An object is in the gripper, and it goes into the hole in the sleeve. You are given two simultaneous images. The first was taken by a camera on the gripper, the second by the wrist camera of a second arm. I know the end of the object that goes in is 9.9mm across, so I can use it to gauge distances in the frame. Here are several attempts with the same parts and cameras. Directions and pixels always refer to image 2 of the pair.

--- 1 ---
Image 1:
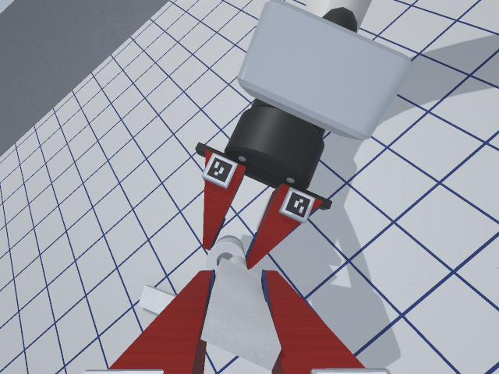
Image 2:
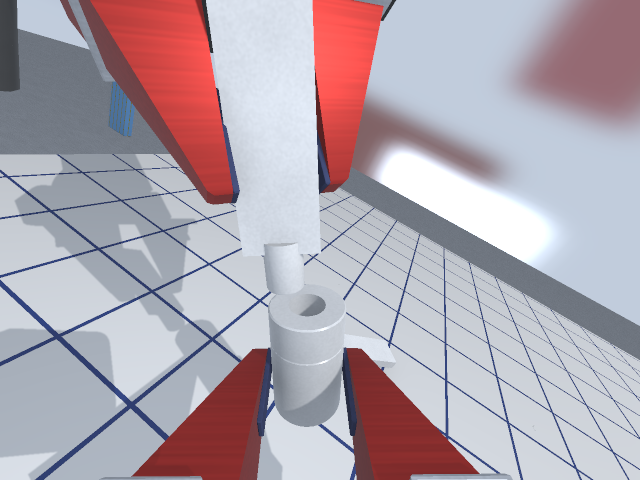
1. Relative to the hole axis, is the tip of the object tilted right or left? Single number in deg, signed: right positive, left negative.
+3
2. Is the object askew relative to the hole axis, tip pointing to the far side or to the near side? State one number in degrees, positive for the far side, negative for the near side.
-3
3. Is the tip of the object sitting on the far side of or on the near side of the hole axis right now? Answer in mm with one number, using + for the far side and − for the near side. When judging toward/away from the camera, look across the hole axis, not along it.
-2.5
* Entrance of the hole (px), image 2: (307, 304)
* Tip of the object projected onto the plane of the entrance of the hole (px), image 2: (286, 310)

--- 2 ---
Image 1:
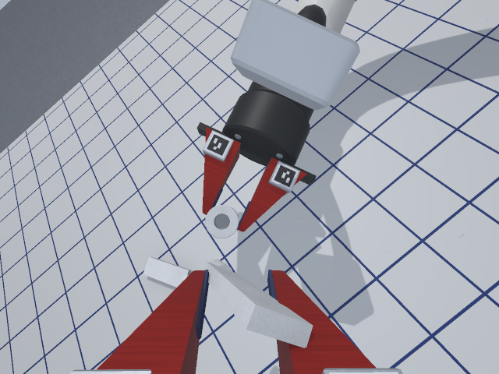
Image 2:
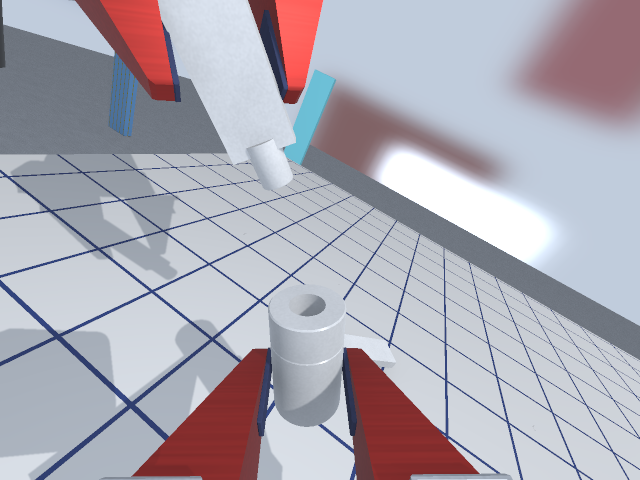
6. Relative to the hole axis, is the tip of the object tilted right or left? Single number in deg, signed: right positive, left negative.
+19
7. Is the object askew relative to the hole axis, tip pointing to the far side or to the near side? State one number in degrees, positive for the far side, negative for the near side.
+9
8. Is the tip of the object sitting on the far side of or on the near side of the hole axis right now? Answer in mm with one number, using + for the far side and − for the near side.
+21.2
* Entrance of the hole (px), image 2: (307, 304)
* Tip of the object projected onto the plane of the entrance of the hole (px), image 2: (281, 268)
